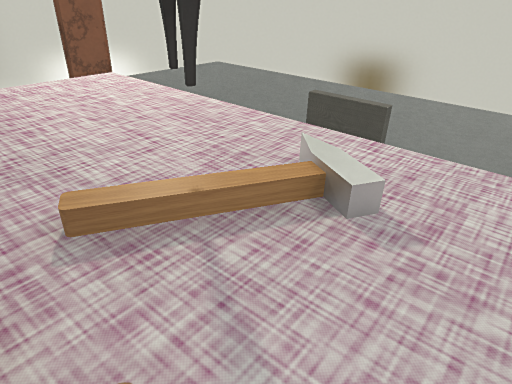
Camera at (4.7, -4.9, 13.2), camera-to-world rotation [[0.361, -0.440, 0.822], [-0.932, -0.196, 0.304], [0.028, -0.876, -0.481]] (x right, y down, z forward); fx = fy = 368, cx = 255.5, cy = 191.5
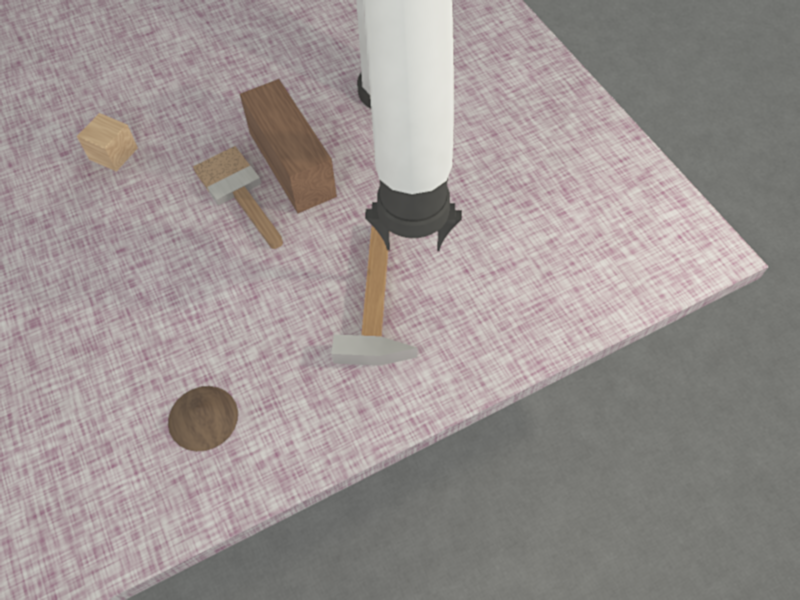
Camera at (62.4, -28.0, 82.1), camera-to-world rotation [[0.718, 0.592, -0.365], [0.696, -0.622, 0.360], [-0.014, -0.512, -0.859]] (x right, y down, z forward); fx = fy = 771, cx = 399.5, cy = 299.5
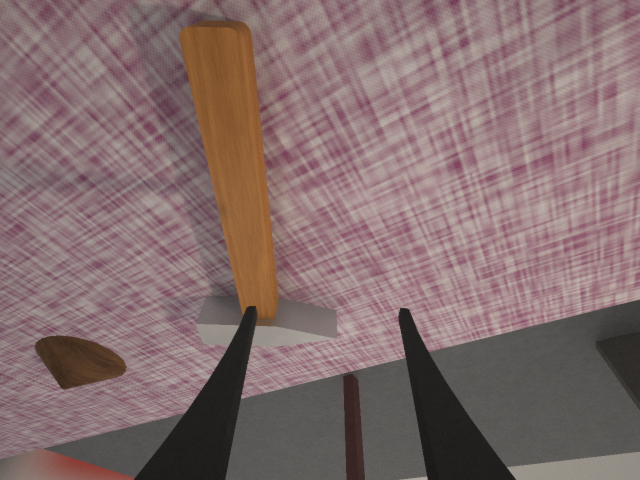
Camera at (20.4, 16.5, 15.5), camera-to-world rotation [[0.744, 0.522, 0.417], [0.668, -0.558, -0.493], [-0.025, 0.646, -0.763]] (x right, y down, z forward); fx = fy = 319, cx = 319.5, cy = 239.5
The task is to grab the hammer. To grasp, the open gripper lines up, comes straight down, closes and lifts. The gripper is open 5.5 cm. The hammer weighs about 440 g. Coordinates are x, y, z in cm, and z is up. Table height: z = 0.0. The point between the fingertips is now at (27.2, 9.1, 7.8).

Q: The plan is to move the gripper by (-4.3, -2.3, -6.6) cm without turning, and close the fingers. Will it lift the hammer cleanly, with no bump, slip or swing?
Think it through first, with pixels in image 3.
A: Open fingertips: (185, 192) and (289, 192)
Their height above the table: 1.2 cm
Way in: clear.
The fingers overlap it by 0.7 cm from their tips.
Width at the pads: 2.2 cm
Once gripped, the pads press on it head-on.
Weight: about 440 g
Center of mass: (256, 312), 10.2 cm horizontally from the middle of where it's gripped
That's more twist than the pads can resist.
Answer: No
